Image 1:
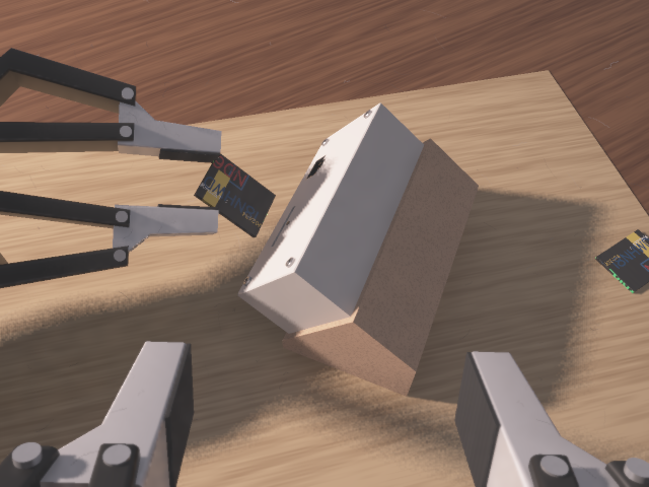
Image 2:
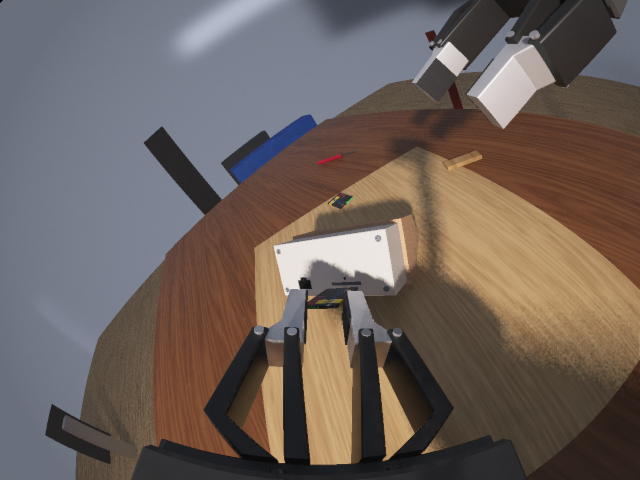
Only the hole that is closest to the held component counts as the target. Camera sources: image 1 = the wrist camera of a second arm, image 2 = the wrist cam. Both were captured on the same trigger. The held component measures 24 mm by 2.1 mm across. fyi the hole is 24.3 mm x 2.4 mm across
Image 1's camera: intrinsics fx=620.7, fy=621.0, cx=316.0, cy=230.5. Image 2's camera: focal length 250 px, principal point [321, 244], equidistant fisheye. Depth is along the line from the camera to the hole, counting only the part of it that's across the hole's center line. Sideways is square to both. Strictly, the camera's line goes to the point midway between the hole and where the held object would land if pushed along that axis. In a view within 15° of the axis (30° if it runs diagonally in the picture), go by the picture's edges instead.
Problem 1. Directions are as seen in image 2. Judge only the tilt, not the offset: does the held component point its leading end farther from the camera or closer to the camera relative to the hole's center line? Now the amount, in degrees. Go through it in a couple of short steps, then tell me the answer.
If it were straight, the held component would be seen about 36° from end-on
It's seen about 33° from end-on
Its rear end leans 36 - 33 = 3° closer to the camera, so its leading end points farther from the camera
Answer: 3° farther

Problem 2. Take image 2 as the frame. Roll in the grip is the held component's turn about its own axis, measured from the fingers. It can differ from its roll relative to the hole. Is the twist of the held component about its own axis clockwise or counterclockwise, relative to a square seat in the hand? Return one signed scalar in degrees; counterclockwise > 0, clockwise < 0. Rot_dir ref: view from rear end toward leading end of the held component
17
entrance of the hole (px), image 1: [283, 225]
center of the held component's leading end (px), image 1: [265, 216]
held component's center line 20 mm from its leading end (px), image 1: [229, 190]
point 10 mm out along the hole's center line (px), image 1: [266, 212]
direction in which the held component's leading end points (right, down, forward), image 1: [0.75, 0.56, 0.36]
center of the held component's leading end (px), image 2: [341, 289]
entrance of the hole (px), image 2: [346, 283]
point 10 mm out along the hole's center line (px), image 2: [339, 288]
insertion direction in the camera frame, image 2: [0.55, -0.20, 0.81]
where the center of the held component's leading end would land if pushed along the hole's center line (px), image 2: [348, 284]
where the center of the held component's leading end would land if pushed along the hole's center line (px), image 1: [280, 229]

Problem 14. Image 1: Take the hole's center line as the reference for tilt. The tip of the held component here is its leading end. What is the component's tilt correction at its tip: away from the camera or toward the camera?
The tip needs 3° toward the camera.
